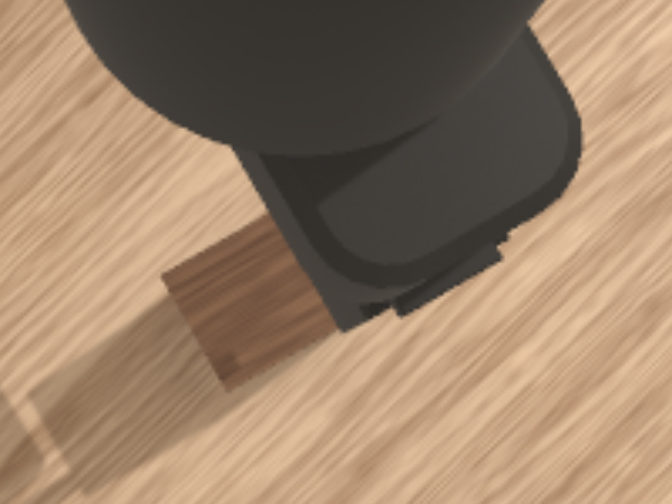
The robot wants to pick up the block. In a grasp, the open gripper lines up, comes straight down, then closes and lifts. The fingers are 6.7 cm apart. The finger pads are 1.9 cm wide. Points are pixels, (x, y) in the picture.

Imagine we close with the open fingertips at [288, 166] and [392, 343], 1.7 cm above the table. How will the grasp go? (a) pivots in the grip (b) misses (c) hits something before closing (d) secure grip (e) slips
d
